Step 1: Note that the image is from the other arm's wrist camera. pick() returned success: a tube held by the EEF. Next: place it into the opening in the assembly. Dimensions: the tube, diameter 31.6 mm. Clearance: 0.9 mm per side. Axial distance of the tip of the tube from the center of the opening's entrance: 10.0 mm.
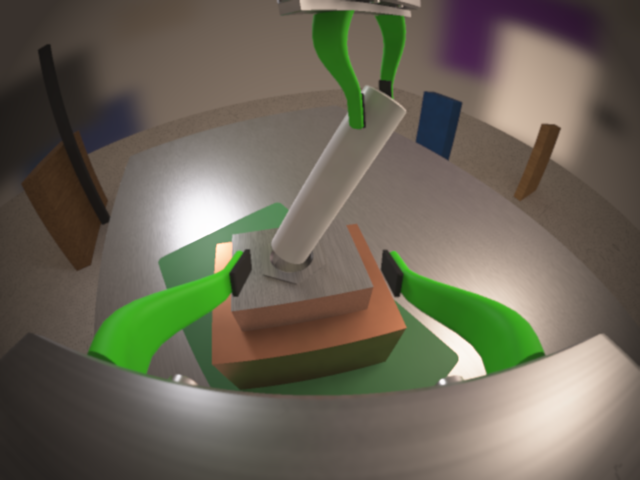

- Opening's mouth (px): (291, 255)
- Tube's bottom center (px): (289, 249)
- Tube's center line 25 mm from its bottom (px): (303, 226)
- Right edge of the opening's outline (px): (311, 253)
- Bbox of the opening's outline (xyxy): [272, 242, 311, 270]
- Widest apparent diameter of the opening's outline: 39 px
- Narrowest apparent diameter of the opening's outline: 28 px
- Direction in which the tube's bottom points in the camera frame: [-0.50, 0.72, 0.48]
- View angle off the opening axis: 43 degrees
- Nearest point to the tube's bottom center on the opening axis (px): (290, 247)
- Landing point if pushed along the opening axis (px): (290, 258)
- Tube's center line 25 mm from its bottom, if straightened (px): (286, 226)
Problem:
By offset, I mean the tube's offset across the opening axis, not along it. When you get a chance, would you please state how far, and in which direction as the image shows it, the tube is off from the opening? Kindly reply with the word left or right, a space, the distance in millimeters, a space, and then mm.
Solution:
left 1.5 mm
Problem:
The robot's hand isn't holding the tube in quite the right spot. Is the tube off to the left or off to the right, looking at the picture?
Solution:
It's off to the left.
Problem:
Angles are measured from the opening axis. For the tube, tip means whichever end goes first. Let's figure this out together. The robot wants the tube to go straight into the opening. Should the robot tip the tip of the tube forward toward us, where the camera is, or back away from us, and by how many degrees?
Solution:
Back away from us, 5 degrees.
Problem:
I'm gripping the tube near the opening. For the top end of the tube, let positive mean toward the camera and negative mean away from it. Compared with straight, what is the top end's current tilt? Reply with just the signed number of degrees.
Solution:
-5
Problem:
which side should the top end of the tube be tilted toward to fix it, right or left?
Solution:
left
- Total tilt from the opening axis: 31 degrees
